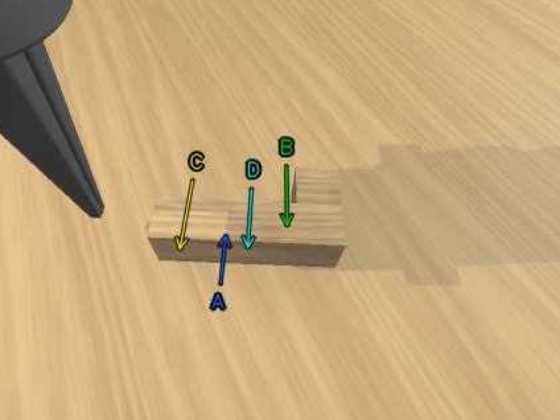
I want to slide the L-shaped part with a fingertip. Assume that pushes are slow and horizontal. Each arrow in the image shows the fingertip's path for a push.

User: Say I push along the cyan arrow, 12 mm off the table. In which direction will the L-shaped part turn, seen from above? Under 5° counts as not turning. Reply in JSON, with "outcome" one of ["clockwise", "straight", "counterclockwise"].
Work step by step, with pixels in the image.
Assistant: The push goes from (251, 188) to (247, 247).
In the image, it goes mostly down.
The center of mass is at (263, 225).
The push's line passes left of the center of mass.
Pushing down, left of the center of mass, turns it counterclockwise.
Answer: {"outcome": "counterclockwise"}
